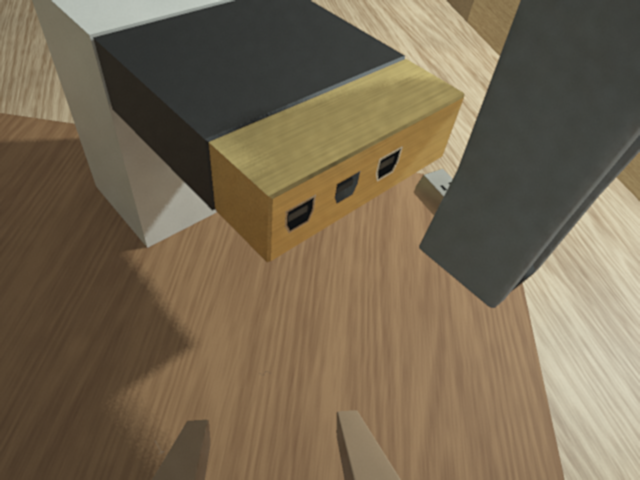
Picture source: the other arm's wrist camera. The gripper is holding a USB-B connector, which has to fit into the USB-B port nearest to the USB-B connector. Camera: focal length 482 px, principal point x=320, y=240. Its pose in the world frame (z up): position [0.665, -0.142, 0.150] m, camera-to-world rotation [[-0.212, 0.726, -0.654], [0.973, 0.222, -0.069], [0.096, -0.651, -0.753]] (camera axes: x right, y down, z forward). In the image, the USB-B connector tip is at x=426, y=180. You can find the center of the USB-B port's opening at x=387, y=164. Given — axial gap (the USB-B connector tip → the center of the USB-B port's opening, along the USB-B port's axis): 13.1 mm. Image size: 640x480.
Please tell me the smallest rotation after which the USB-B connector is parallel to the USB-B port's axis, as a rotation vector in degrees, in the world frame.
[8, -6, 6]
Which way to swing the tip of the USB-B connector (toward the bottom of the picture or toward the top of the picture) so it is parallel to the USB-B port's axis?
down
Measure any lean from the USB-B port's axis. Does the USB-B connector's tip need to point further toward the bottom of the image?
Yes
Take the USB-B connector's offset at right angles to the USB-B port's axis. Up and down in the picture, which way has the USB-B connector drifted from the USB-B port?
Up
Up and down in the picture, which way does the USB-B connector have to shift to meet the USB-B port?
Down
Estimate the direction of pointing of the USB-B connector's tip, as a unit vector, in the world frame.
[-0.65, -0.74, 0.17]
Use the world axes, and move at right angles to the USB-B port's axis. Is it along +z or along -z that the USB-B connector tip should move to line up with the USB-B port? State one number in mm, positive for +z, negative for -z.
-3.8
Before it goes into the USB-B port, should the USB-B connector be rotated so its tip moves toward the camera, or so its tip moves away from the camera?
It should be rotated so its tip moves away from the camera.
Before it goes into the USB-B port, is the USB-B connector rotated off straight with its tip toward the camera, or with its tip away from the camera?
It's rotated with its tip toward the camera.
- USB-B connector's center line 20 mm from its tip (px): x=477, y=236
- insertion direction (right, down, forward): [-0.67, -0.60, 0.44]
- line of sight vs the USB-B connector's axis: 72.0°
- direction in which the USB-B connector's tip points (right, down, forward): [-0.57, -0.75, 0.35]
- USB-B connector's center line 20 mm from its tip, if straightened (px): x=487, y=224
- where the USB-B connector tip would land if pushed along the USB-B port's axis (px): x=390, y=154
